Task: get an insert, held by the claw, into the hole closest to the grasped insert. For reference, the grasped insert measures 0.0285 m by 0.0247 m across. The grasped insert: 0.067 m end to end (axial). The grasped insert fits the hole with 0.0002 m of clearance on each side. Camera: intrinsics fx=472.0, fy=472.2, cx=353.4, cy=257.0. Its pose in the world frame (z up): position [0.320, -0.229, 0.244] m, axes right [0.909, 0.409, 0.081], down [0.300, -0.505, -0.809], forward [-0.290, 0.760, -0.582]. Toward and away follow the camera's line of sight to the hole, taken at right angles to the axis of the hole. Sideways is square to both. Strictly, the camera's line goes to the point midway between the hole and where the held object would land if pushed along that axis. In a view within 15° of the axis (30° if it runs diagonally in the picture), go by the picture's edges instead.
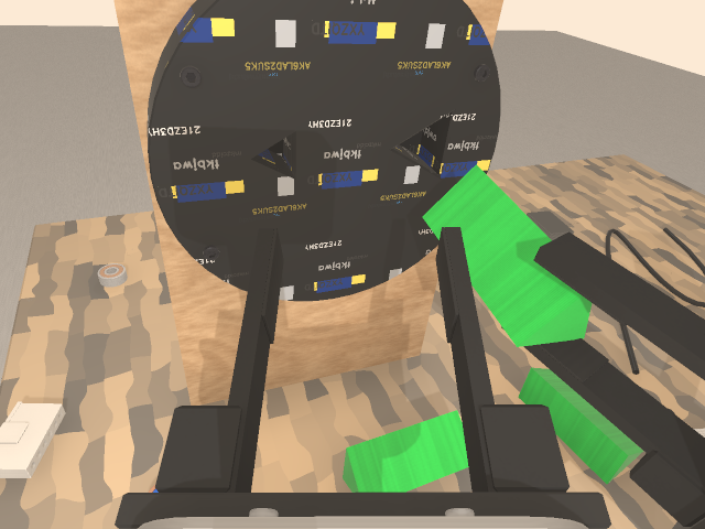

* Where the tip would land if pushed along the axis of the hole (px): (426, 169)
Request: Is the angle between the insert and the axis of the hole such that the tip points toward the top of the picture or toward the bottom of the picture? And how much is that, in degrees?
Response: Up, 4°
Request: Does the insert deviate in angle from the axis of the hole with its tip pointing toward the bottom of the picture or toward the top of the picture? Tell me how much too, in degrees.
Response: Up, 4°
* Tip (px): (459, 200)
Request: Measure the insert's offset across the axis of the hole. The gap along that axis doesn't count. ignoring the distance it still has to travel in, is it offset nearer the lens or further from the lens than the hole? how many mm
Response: further from the lens, 7.4 mm
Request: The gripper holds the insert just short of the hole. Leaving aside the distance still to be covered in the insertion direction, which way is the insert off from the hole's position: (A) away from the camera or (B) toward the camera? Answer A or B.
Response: A
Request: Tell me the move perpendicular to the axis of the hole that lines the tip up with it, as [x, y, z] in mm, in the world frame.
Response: [-0.6, -0.6, 10.7]
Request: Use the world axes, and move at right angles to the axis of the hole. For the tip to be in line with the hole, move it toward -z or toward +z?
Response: +z
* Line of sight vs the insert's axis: 48°
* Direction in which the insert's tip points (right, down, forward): [-0.33, -0.65, 0.69]
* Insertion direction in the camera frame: [-0.34, -0.57, 0.75]
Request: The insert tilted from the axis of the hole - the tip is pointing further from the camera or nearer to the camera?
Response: Nearer
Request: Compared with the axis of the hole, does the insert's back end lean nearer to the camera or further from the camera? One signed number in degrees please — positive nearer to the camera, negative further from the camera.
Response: -3
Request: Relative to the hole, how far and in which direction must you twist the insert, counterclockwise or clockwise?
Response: Twist it 21° clockwise.
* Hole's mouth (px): (429, 146)
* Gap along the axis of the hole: 28.7 mm
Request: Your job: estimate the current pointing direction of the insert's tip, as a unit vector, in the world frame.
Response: [-0.69, 0.72, 0.10]
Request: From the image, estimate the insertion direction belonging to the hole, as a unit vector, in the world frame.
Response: [-0.70, 0.72, 0.00]
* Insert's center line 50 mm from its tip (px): (533, 287)
